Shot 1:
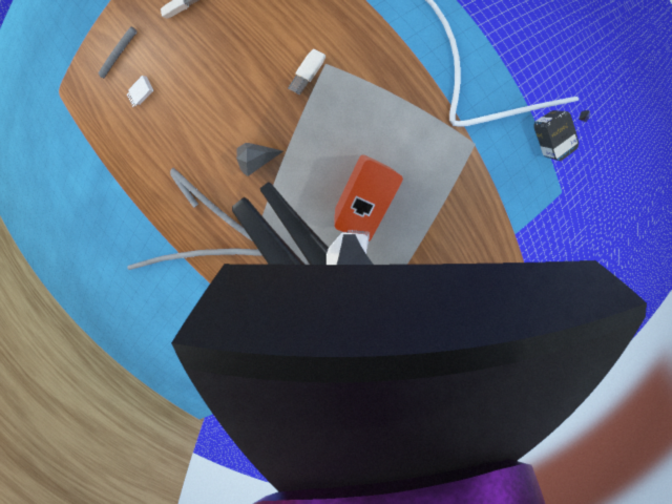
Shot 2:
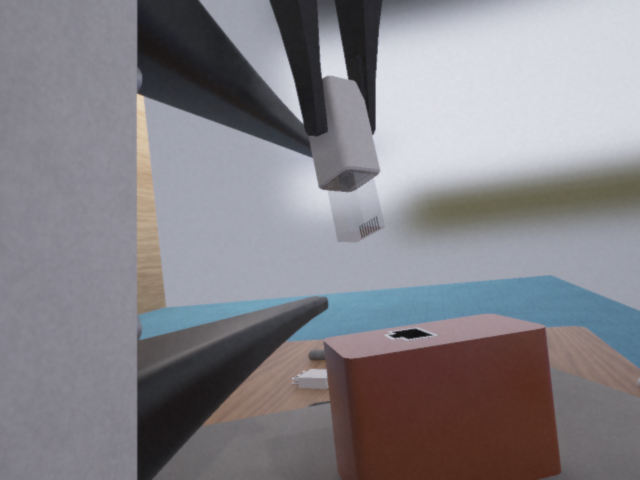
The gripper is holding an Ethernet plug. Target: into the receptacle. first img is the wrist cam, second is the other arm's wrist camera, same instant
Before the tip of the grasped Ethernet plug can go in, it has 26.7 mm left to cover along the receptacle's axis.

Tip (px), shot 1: (358, 236)
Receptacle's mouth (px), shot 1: (362, 206)
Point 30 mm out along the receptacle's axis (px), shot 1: (368, 222)
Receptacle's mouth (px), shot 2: (411, 333)
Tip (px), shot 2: (361, 235)
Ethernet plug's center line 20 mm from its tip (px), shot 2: (346, 164)
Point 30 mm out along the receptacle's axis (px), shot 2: (399, 218)
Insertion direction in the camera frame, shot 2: [0.11, 0.99, 0.00]
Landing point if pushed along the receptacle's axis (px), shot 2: (372, 339)
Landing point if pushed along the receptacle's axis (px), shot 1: (355, 220)

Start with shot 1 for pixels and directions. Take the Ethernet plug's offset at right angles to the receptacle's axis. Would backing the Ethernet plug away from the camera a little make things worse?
Yes

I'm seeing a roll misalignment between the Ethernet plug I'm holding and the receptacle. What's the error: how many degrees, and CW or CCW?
24° CCW

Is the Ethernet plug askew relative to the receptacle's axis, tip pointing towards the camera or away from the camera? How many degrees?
10° away

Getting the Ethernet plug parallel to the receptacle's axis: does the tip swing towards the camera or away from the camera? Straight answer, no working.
Towards

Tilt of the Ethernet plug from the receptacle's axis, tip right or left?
Right

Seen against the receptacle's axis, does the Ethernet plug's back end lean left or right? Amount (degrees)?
13° left

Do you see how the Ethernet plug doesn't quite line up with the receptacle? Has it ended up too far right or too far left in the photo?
It's ended up too far left.

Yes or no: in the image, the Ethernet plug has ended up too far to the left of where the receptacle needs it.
Yes
